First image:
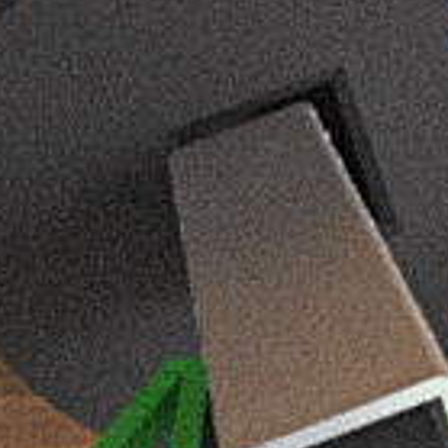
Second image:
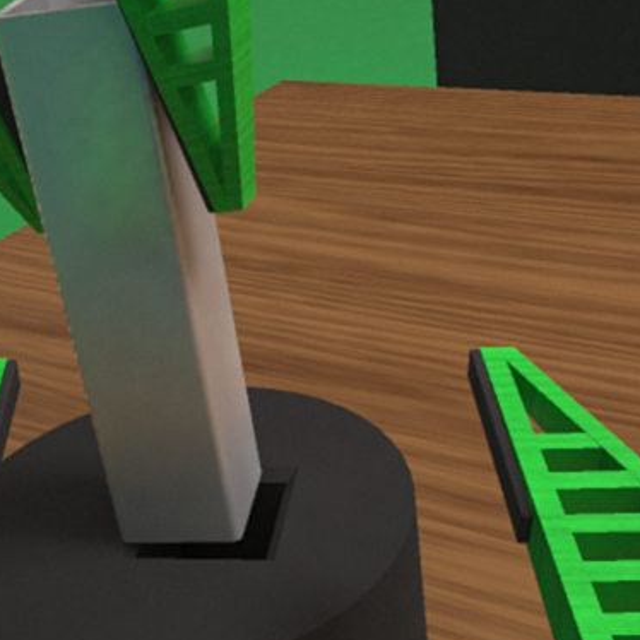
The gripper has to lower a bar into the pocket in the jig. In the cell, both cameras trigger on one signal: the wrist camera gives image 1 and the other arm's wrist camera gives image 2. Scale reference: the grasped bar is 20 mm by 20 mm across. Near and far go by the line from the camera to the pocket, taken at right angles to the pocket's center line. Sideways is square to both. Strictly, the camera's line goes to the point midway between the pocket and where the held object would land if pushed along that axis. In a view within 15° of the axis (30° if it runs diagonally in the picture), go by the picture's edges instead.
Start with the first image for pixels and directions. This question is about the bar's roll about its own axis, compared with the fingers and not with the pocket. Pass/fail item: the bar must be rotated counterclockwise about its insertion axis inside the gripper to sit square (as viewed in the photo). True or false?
False
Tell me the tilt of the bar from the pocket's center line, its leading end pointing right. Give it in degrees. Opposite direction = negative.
1
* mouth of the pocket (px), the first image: (284, 184)
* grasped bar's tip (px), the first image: (263, 193)
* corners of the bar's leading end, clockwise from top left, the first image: (165, 154), (309, 98), (358, 232), (220, 285)
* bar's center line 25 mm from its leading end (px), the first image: (286, 260)
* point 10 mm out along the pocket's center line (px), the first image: (295, 208)
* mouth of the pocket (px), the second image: (211, 510)
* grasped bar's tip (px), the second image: (193, 504)
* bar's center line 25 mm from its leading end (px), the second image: (165, 373)
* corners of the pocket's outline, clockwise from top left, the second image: (164, 473), (285, 472), (263, 552), (132, 550)
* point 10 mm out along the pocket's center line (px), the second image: (202, 459)
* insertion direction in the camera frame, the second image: [0.14, 0.88, 0.46]
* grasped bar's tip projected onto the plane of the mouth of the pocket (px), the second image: (194, 509)
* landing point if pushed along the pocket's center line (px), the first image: (262, 191)
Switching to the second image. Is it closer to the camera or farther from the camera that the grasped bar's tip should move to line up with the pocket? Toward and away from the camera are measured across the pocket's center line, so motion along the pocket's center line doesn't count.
closer
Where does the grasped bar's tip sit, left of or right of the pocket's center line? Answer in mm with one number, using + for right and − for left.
-2.8
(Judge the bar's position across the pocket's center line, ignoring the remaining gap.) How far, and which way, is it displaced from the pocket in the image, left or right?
2.8 mm left
